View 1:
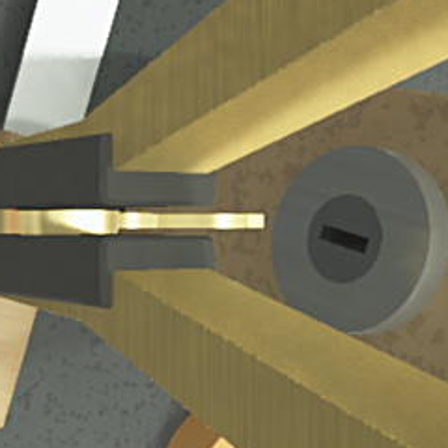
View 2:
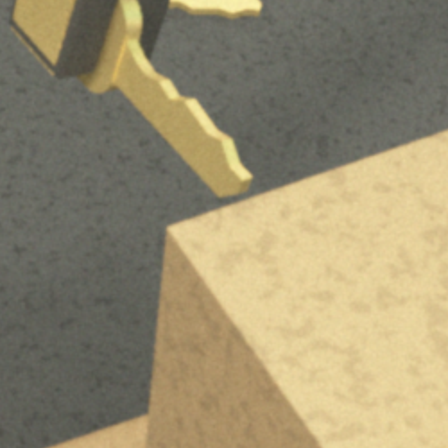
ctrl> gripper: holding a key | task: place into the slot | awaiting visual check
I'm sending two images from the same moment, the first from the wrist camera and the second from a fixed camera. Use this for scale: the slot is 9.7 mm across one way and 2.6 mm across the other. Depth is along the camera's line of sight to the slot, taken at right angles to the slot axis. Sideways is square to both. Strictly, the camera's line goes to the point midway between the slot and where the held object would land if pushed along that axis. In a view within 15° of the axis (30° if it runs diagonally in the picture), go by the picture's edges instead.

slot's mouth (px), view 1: (343, 238)
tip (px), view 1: (256, 220)
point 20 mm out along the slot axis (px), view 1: (255, 224)
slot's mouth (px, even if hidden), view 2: (317, 296)
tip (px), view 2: (244, 185)
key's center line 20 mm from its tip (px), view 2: (165, 101)
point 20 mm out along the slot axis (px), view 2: (243, 199)
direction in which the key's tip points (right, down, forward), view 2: [0.58, 0.58, -0.58]
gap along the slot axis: 21.3 mm
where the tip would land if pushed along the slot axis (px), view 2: (324, 288)
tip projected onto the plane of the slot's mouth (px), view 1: (351, 235)
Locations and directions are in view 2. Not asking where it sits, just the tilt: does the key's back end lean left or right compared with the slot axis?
left
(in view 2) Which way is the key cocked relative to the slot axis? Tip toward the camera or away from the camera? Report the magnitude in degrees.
4.7° away
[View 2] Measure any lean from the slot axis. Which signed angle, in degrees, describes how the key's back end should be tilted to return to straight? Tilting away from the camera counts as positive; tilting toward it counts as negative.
+4.7°
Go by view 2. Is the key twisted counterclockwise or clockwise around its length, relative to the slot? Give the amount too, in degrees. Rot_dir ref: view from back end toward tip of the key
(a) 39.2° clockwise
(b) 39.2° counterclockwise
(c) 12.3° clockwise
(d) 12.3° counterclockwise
d
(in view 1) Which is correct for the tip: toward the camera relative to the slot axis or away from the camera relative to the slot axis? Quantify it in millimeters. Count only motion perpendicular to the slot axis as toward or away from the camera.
1.4 mm toward
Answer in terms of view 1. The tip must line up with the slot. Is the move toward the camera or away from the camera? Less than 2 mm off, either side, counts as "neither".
neither
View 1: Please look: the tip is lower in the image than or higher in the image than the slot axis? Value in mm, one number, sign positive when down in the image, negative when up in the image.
-0.7
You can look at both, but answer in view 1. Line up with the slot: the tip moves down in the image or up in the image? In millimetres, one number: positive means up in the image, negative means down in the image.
-0.7
